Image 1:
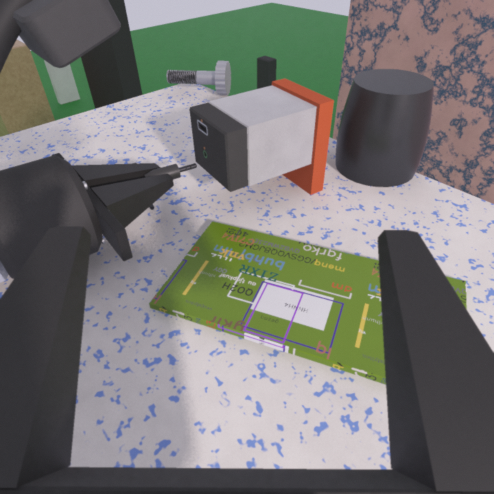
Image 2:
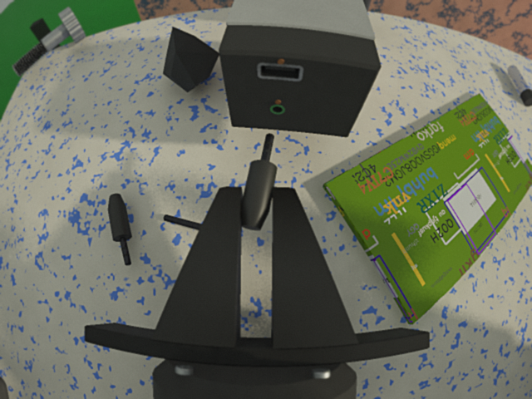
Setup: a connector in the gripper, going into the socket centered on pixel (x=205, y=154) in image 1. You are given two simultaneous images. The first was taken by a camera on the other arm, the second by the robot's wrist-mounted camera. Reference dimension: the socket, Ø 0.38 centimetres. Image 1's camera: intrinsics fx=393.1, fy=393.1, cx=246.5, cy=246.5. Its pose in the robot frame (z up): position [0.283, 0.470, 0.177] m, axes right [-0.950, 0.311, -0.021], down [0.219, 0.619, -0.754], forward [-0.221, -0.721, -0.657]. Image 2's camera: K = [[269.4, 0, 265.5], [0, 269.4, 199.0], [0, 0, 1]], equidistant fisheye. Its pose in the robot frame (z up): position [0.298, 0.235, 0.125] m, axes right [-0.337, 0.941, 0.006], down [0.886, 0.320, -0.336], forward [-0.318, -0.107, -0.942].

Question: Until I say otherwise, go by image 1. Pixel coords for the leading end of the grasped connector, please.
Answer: (196, 165)
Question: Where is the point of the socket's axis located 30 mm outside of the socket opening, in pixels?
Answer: (166, 166)
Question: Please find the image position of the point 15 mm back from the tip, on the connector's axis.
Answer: (176, 170)
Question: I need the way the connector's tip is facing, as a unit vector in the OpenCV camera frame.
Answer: [0.89, -0.33, 0.32]
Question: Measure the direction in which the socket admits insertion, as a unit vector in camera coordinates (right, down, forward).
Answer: [0.84, -0.37, 0.39]
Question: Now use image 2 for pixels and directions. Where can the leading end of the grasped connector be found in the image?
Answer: (270, 134)
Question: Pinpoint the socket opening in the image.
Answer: (277, 109)
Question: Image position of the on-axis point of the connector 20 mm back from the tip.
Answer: (260, 181)
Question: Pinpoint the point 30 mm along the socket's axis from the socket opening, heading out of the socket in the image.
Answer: (271, 181)
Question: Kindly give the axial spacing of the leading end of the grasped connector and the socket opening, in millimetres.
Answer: 7
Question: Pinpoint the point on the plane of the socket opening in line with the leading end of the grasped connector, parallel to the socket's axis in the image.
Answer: (271, 120)
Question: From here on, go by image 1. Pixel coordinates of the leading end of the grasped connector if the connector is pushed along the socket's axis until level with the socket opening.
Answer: (204, 162)
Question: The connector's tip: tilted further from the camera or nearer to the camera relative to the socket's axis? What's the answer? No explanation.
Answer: Nearer
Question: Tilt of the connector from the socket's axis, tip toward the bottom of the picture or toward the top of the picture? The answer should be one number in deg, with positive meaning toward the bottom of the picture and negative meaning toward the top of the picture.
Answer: +2
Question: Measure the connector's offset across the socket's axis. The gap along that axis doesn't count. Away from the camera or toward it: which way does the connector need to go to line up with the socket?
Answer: toward
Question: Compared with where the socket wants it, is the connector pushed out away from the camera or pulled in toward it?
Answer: Pushed out
